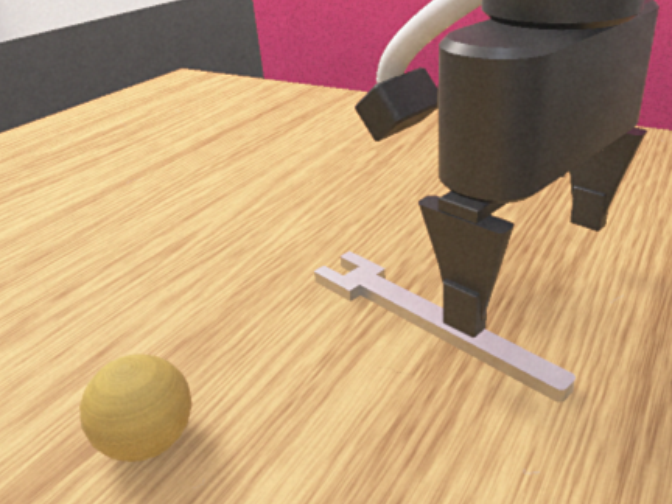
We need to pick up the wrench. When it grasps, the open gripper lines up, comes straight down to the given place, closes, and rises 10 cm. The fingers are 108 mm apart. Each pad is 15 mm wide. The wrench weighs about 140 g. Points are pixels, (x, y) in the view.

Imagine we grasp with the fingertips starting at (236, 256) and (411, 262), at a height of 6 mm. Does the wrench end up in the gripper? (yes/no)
no
